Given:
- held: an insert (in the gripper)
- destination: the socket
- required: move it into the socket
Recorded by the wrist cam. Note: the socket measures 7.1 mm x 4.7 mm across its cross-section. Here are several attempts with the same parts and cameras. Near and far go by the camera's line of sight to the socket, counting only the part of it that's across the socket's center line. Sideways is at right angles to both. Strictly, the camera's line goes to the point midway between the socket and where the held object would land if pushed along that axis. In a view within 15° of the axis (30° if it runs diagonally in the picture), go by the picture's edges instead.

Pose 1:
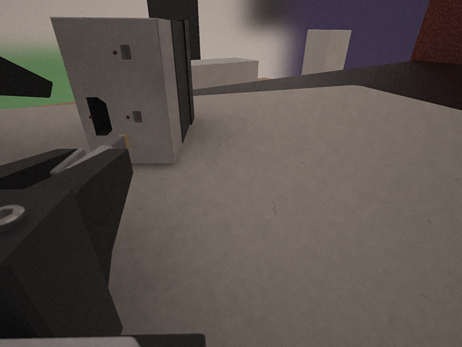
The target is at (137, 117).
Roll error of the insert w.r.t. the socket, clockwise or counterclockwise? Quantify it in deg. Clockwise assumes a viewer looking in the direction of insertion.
0°
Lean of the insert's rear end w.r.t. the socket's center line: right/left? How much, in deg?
2° left
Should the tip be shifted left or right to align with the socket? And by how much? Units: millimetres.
4 mm left

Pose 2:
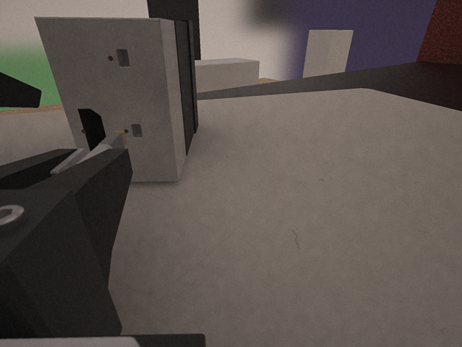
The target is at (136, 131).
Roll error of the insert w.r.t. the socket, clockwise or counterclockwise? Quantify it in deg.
0°
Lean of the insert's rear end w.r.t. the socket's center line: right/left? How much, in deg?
0°
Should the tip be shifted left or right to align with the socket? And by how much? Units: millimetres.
3 mm right

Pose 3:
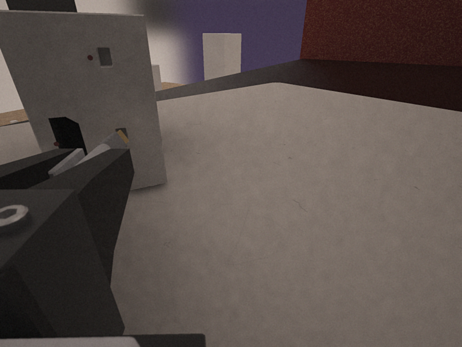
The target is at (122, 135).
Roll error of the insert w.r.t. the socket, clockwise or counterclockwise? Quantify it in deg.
28° counterclockwise
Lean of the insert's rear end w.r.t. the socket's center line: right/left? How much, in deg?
22° left
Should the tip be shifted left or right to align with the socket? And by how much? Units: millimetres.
0 mm

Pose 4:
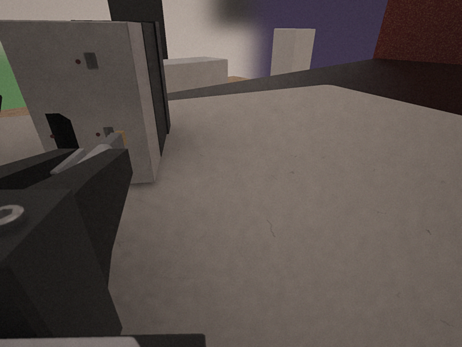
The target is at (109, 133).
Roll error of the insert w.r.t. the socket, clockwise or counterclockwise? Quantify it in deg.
0°
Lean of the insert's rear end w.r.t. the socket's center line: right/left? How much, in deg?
7° left
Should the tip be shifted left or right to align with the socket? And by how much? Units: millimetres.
9 mm left

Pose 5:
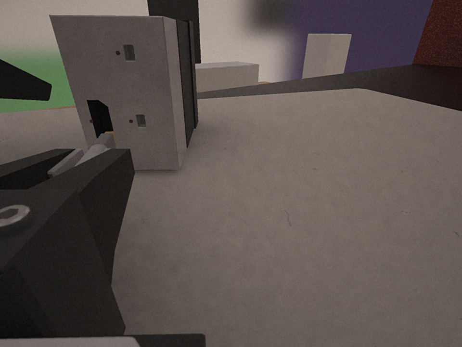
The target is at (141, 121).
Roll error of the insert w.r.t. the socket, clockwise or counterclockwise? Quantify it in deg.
0°
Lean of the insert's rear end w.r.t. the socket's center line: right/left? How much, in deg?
8° right
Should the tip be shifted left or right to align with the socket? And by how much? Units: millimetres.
7 mm right

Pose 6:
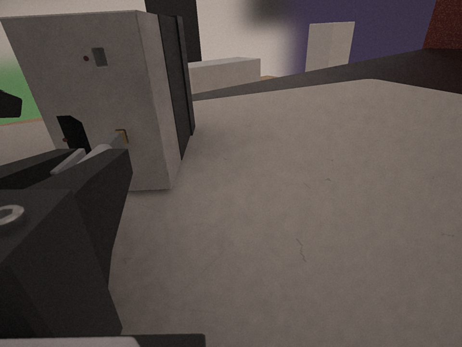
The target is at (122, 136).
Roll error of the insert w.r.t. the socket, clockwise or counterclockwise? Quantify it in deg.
0°
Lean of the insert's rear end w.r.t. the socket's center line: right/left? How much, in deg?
0°
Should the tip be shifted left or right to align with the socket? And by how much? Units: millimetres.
0 mm

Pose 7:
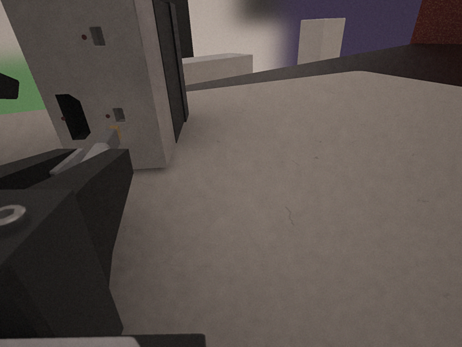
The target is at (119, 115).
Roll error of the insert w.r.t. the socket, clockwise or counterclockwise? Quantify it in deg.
3° clockwise
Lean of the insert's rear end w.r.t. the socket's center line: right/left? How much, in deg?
2° right
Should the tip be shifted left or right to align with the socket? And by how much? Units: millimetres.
1 mm left

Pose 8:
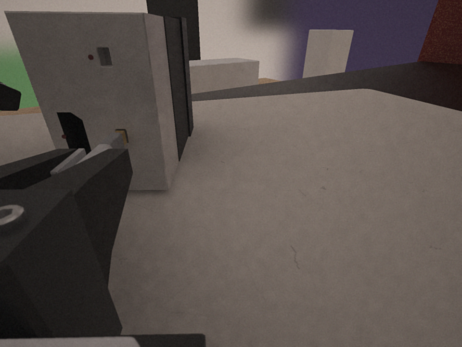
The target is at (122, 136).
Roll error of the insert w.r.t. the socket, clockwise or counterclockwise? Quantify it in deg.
0°
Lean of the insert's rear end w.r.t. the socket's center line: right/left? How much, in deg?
0°
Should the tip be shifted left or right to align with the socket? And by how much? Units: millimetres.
0 mm
